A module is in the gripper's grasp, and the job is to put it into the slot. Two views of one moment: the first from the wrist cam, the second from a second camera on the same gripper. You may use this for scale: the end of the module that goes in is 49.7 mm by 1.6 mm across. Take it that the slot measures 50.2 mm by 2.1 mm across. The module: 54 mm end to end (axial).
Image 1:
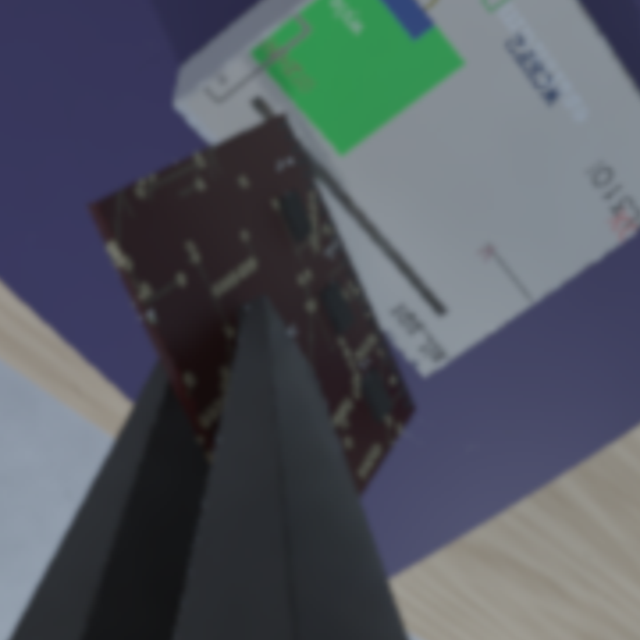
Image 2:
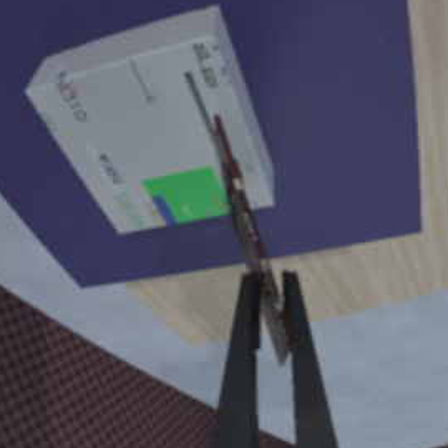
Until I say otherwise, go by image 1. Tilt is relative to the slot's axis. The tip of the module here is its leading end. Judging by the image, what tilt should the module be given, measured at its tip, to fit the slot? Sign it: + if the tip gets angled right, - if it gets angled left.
-21°
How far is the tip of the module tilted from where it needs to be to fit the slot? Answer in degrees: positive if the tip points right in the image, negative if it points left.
+21°
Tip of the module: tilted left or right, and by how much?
Right by 21°
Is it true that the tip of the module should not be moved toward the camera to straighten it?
No
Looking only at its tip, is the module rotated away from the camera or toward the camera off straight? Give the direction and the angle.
Away from the camera, 15°
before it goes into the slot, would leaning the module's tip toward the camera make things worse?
no
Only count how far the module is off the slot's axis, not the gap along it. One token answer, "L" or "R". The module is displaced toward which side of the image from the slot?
L
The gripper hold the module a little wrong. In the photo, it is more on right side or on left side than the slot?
Left side
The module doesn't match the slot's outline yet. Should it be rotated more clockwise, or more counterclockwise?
It should be rotated more counterclockwise.
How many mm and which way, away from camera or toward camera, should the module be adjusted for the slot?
2.3 mm toward the camera.
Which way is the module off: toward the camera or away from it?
Away from the camera, 2.3 mm.
